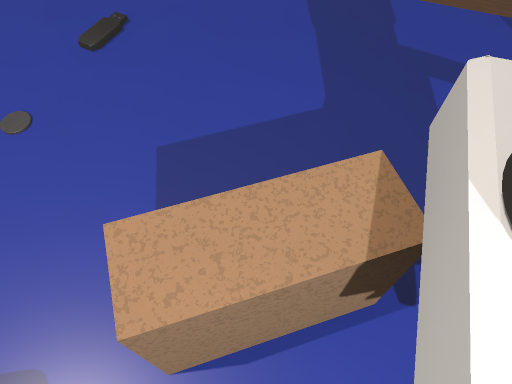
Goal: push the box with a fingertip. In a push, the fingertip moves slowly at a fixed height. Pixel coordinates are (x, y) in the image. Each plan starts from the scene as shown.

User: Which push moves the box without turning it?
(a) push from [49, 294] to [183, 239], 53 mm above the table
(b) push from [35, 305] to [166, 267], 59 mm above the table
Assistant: (b)

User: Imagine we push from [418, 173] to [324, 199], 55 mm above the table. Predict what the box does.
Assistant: It slides, and turns counterclockwise by about 10° (seen from above).

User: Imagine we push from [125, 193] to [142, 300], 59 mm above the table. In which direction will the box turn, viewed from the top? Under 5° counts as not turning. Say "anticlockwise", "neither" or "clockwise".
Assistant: anticlockwise
